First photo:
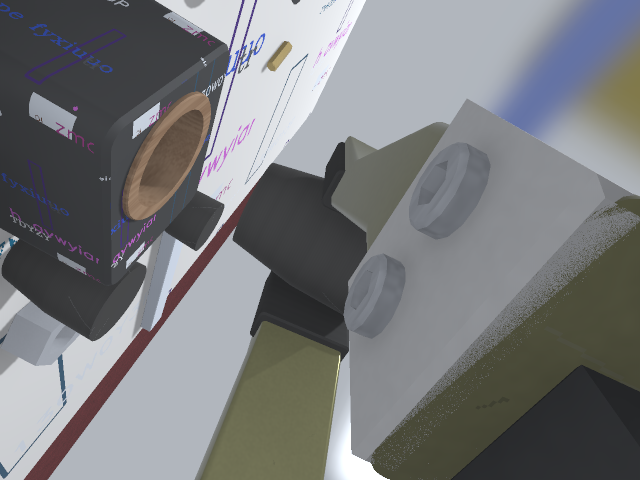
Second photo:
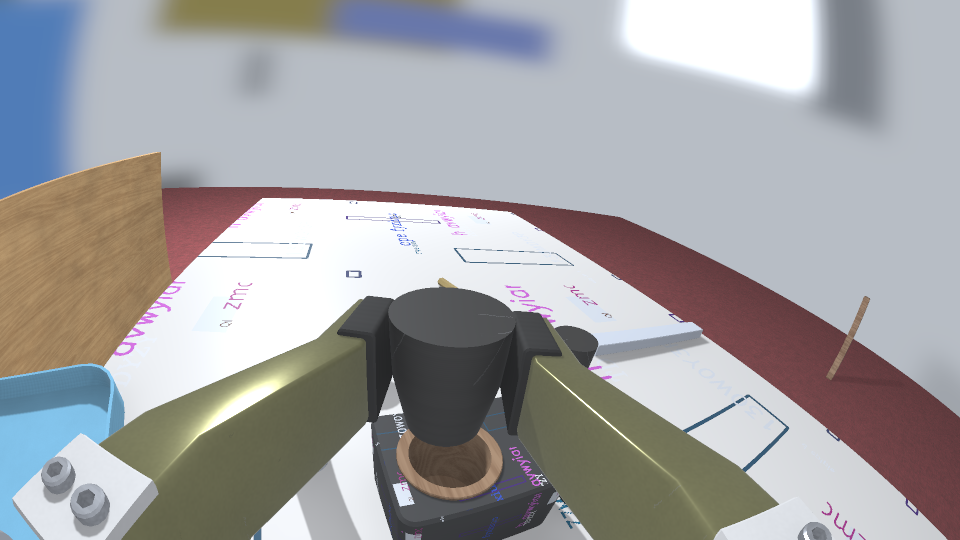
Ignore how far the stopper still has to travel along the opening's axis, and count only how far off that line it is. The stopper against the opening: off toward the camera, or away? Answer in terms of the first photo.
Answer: toward the camera

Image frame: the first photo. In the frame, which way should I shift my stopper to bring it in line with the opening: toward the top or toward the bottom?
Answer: bottom

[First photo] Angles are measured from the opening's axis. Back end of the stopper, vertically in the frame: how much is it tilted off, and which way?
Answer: 3°, up

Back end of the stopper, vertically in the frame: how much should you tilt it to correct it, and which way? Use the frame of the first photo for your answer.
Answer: 3°, down
